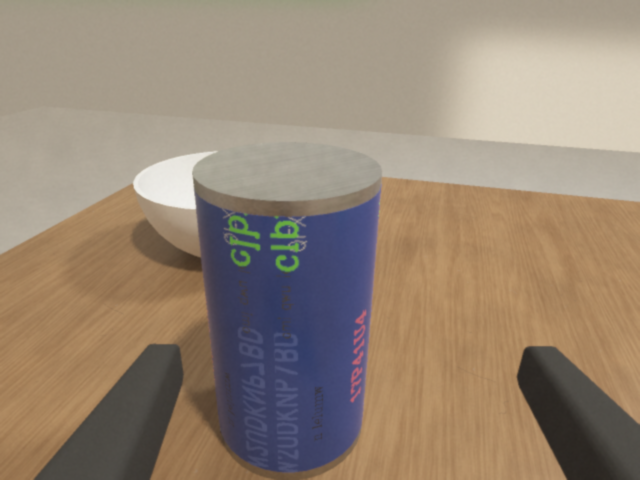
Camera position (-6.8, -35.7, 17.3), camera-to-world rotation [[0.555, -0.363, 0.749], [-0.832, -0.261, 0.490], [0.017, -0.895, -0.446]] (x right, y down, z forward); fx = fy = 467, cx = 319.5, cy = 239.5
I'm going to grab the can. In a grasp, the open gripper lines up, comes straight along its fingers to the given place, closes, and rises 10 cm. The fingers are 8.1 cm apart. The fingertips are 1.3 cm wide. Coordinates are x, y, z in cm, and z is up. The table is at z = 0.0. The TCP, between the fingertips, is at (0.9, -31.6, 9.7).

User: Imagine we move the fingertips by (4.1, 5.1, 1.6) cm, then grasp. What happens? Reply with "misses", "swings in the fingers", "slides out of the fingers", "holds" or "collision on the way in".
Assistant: holds

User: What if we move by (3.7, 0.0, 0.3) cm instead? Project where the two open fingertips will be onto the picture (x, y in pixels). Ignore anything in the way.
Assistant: (279, 283) and (551, 286)
